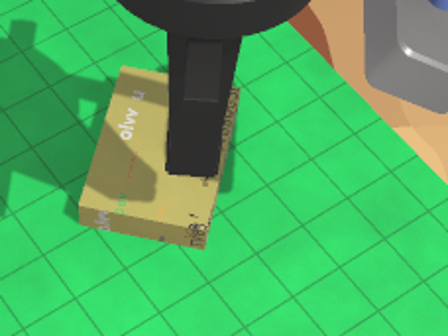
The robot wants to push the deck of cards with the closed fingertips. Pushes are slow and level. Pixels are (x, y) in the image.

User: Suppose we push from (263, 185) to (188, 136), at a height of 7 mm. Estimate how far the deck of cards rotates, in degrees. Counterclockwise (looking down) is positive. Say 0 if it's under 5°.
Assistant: 24
